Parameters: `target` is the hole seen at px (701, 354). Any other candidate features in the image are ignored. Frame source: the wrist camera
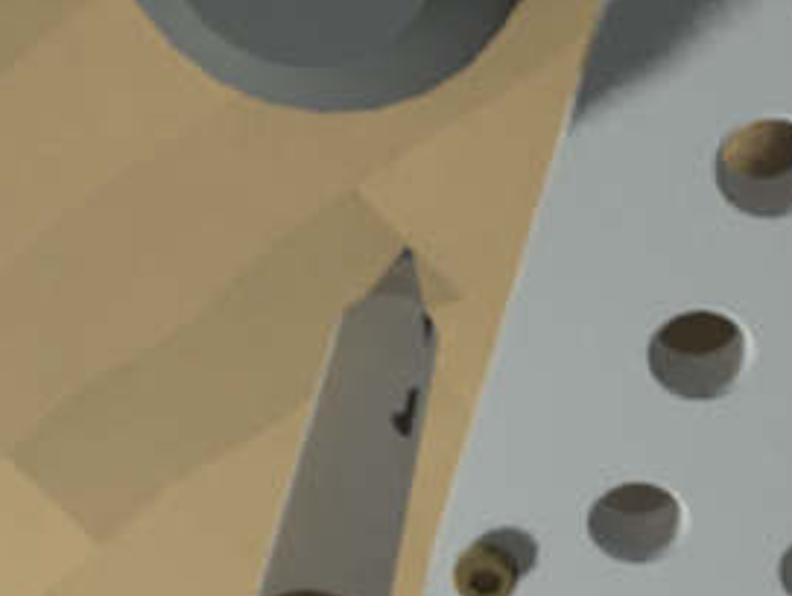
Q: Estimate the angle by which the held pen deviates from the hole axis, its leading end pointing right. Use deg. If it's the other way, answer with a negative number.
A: 0
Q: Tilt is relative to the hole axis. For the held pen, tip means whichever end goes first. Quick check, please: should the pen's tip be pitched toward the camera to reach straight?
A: No
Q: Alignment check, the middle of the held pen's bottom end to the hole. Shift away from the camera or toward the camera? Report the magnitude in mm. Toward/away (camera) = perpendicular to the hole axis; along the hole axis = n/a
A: away, 10.6 mm
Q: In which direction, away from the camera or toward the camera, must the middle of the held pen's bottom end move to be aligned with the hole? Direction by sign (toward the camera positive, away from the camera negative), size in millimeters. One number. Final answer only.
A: -10.6
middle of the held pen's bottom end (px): (407, 251)
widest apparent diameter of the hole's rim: 94 px
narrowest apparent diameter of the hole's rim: 81 px
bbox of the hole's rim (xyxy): [654, 313, 748, 394]
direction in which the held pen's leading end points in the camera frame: [0.01, -0.47, 0.88]
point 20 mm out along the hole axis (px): (715, 473)
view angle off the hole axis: 31°
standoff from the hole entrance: 2.1 mm
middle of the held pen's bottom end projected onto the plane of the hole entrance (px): (410, 241)
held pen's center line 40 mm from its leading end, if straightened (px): (338, 509)
